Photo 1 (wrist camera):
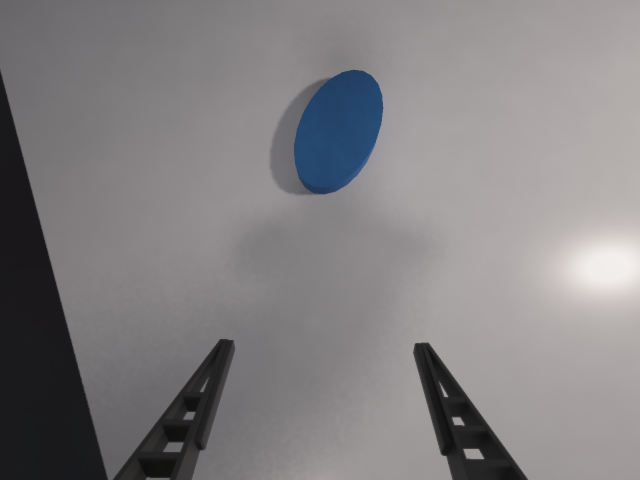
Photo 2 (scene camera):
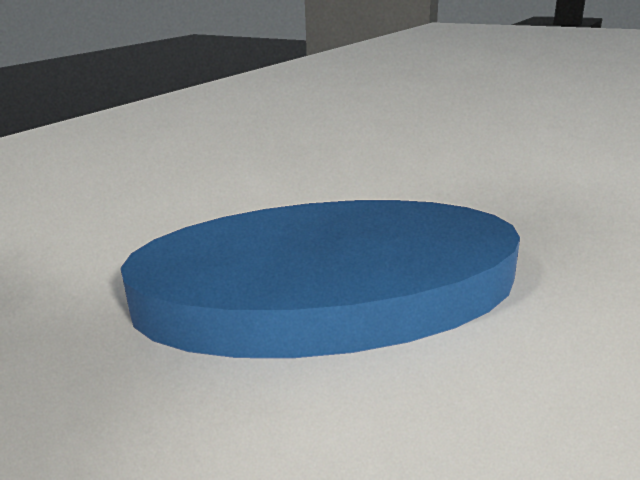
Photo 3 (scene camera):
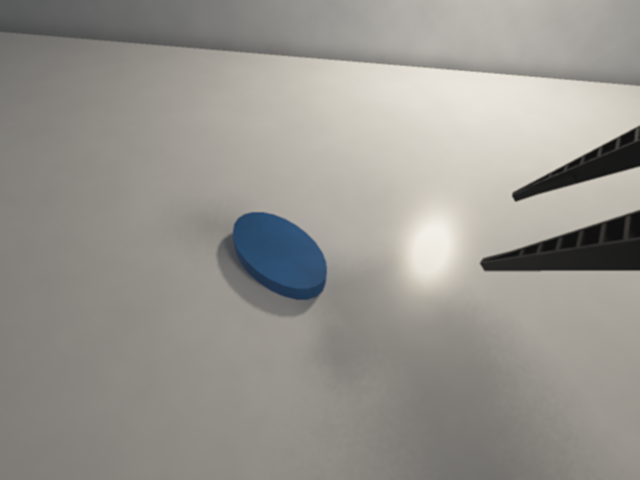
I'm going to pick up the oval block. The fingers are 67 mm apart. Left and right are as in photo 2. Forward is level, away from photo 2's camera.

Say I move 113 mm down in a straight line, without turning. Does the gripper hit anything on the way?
No.
